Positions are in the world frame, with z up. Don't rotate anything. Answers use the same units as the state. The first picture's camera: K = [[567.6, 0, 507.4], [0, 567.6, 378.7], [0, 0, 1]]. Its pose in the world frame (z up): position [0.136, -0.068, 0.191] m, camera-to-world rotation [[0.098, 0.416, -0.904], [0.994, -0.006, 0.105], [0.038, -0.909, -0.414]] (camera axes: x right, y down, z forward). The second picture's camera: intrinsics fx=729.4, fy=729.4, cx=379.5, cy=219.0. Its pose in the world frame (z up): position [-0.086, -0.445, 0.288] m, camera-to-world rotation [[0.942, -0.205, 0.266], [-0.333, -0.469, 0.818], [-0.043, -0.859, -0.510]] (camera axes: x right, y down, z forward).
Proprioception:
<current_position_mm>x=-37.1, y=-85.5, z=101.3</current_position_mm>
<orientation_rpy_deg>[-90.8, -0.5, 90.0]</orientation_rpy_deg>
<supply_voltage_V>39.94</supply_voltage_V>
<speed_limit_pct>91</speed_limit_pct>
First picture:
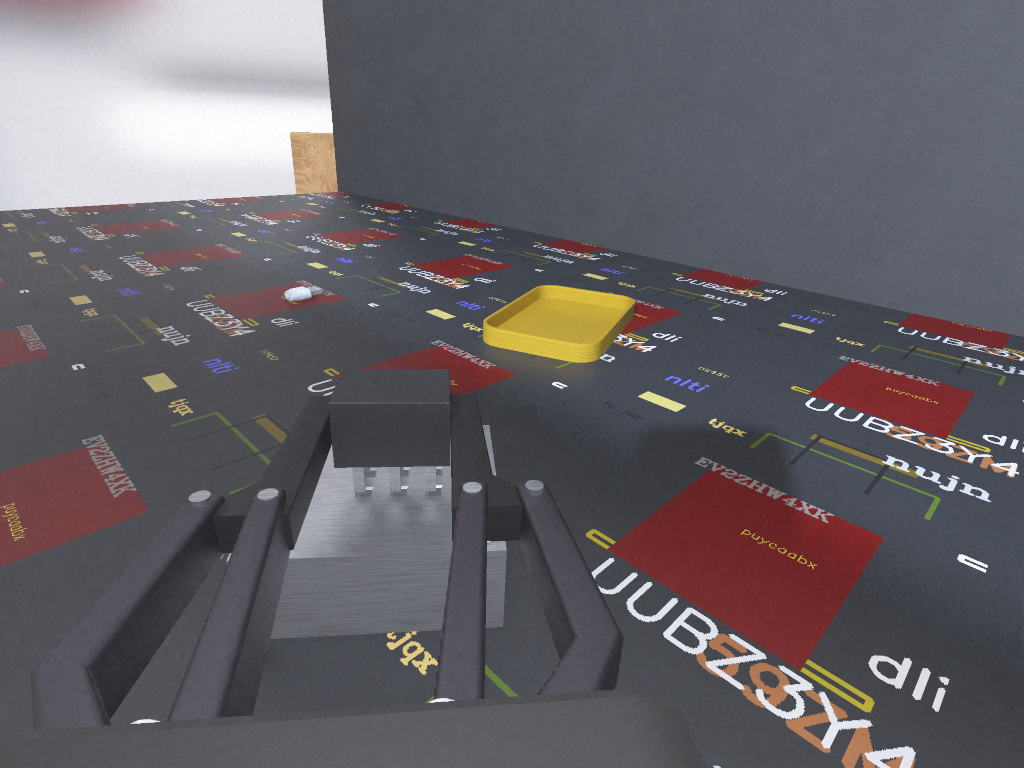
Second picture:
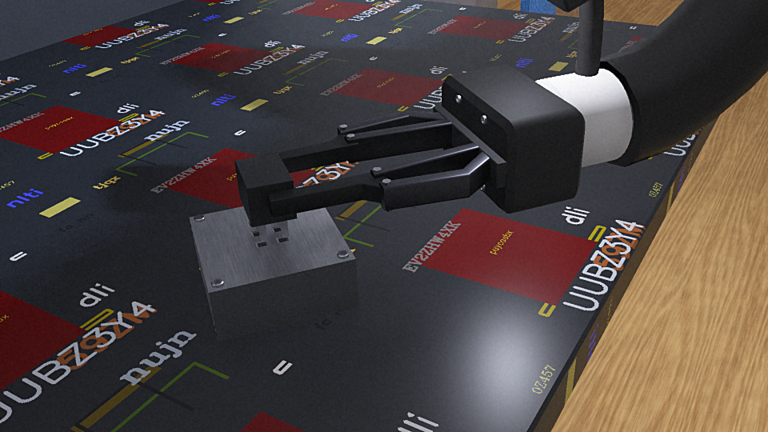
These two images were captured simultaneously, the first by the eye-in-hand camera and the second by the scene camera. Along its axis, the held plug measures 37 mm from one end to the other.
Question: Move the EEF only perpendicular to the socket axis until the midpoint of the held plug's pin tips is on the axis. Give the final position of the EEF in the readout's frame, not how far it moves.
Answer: x=-38.6, y=-84.5, z=101.3
